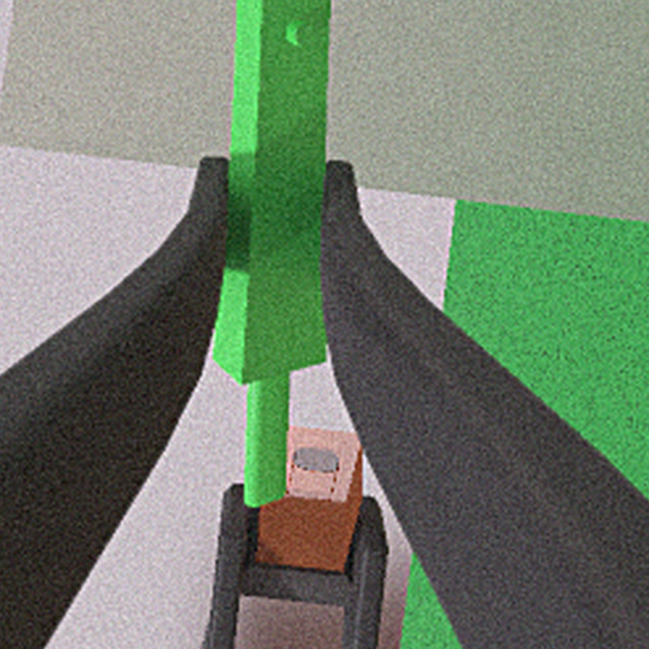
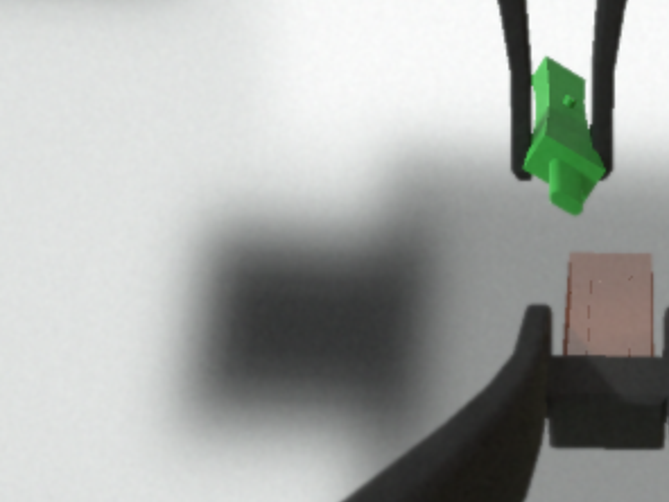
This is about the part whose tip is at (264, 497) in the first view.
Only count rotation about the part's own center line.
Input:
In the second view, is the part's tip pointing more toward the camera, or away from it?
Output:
Toward

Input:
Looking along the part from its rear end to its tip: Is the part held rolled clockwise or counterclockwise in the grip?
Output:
Counterclockwise

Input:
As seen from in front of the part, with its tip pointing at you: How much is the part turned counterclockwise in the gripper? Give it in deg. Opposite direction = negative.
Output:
-32

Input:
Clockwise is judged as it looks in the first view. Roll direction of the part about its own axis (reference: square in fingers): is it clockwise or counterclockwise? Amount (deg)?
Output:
32° counterclockwise

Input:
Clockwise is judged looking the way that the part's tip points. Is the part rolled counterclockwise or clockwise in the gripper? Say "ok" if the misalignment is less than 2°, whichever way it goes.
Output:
Counterclockwise
